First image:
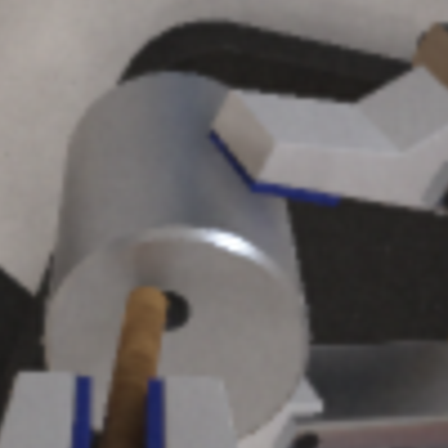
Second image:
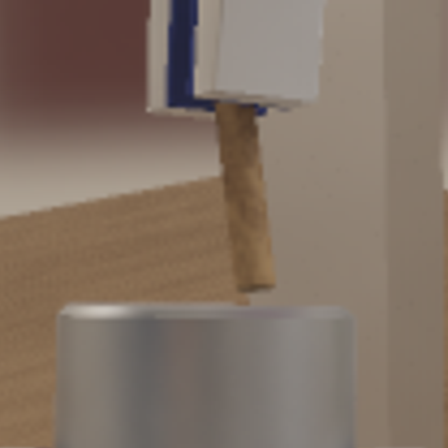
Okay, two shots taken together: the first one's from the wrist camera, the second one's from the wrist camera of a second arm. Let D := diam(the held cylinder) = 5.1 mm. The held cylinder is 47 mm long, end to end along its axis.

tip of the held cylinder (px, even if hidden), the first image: (147, 299)
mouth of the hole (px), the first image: (167, 311)
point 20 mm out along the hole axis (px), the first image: (169, 406)
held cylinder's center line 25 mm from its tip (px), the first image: (123, 435)
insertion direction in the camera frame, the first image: [0.01, -0.37, 0.93]
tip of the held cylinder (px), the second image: (255, 291)
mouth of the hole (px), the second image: (244, 305)
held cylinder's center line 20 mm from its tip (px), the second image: (237, 132)
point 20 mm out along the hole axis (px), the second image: (245, 140)
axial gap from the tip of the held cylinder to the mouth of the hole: 1.8 mm
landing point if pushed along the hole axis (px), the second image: (255, 305)
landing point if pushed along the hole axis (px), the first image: (147, 292)
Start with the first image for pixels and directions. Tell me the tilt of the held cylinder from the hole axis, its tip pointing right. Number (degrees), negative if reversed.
6
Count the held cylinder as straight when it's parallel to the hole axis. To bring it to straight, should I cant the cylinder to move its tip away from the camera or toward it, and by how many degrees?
Tip away from the camera, 5°
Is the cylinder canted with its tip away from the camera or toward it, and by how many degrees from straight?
Tip toward the camera, 5°
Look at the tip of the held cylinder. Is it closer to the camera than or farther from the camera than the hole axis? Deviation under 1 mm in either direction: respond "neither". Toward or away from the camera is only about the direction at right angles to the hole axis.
closer
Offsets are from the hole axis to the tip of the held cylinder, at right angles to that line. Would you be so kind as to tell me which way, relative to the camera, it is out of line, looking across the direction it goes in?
Toward the camera
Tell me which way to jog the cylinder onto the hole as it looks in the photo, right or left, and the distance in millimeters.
Right, 2.5 millimeters
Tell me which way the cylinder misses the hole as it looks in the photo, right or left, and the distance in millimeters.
Left, 2.5 millimeters
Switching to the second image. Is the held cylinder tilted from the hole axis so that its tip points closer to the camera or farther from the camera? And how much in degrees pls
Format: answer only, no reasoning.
closer, 3 deg
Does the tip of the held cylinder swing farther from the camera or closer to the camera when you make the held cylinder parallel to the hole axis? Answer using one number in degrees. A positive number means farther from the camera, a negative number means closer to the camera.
3
